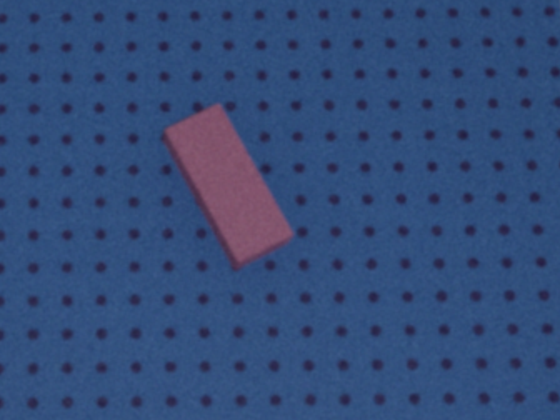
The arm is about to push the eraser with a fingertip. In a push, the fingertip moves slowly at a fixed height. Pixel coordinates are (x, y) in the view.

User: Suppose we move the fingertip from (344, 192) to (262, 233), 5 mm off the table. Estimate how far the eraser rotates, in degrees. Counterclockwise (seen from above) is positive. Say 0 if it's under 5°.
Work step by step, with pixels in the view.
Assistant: In the view, it goes mostly left.
The center of mass is at (226, 186).
The push's line passes below the center of mass.
Pushing left, below the center of mass, turns it clockwise.
Answer: -17
